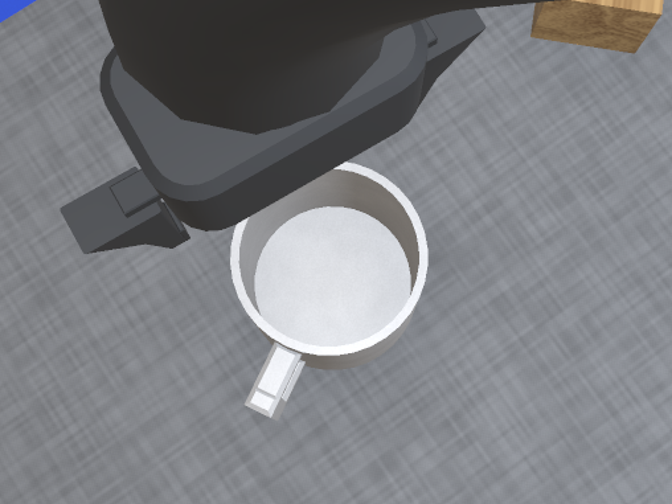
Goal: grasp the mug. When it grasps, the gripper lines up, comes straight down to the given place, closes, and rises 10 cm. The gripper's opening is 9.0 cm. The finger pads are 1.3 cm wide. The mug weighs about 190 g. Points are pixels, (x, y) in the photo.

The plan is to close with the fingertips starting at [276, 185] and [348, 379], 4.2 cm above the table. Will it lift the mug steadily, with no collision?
Yes.
